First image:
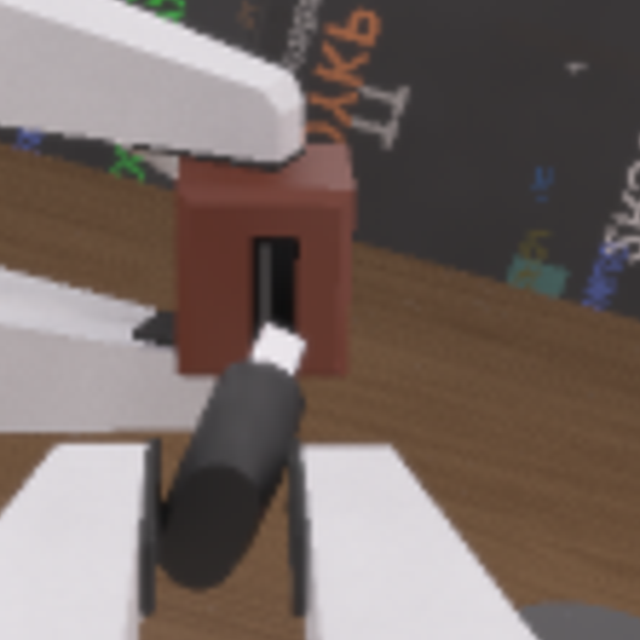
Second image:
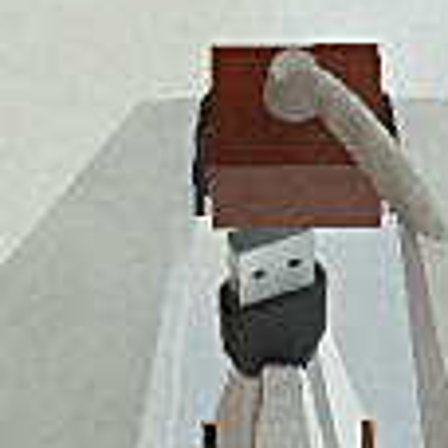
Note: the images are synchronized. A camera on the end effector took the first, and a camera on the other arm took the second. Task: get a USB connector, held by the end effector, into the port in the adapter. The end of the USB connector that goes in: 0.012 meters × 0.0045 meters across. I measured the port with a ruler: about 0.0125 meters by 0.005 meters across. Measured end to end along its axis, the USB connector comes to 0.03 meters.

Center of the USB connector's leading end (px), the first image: (263, 381)
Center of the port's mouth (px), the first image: (273, 291)
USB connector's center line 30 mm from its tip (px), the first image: (208, 527)
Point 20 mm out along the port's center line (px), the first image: (277, 371)
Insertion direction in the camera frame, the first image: [-0.03, -0.45, 0.89]
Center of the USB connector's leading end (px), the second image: (270, 231)
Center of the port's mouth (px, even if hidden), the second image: (295, 166)
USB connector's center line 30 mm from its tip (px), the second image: (275, 355)
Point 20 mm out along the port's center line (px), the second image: (295, 241)
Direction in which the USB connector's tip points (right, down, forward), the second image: [0.00, -0.75, -0.66]
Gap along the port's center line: 14.7 mm
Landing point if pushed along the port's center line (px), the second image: (268, 175)
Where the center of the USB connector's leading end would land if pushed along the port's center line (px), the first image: (261, 322)

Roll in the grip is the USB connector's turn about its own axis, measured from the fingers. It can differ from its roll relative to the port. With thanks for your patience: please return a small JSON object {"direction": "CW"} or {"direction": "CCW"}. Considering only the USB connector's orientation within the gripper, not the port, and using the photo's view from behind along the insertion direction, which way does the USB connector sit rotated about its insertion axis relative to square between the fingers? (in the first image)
{"direction": "CW"}

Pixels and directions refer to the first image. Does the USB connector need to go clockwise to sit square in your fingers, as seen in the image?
No

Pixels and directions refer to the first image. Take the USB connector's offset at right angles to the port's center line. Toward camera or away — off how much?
3.5 mm away from the camera.

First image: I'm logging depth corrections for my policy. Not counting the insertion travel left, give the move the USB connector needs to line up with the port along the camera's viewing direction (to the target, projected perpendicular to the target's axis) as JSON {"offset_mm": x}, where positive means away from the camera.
{"offset_mm": -3.5}

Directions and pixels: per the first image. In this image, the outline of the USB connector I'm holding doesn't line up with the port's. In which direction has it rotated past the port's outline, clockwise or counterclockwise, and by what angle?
Clockwise, 21°.

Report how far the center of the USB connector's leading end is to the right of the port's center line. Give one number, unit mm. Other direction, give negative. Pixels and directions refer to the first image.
-1.5

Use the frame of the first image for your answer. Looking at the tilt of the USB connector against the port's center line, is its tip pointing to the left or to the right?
Right

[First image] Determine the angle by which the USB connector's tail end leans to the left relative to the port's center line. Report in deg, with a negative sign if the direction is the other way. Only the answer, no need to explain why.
10
